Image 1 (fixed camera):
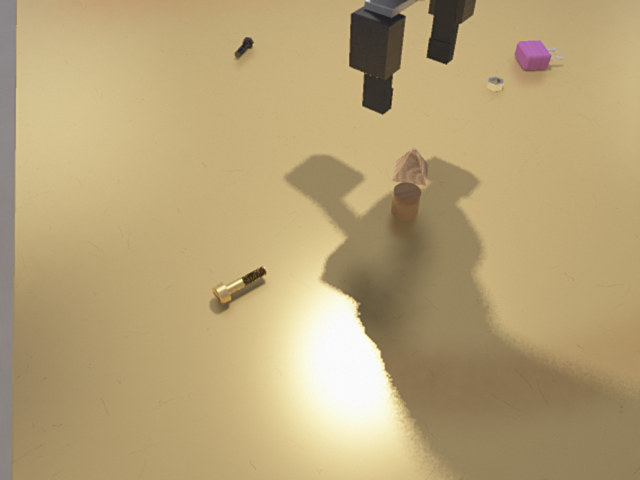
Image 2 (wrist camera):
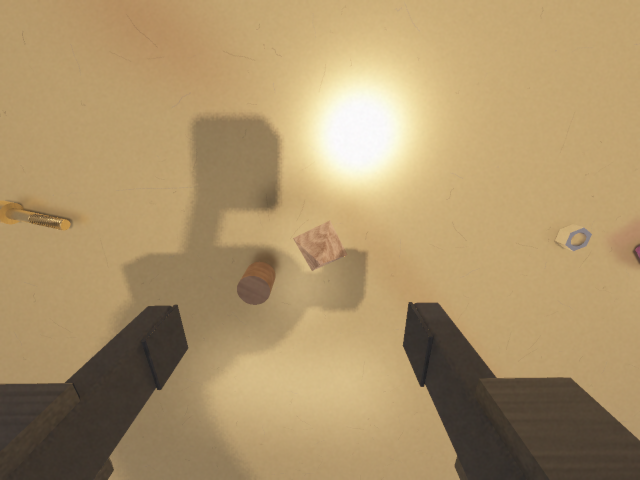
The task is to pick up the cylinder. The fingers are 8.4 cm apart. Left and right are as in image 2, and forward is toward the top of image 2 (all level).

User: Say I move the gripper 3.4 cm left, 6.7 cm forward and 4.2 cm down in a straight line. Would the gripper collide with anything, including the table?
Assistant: No.
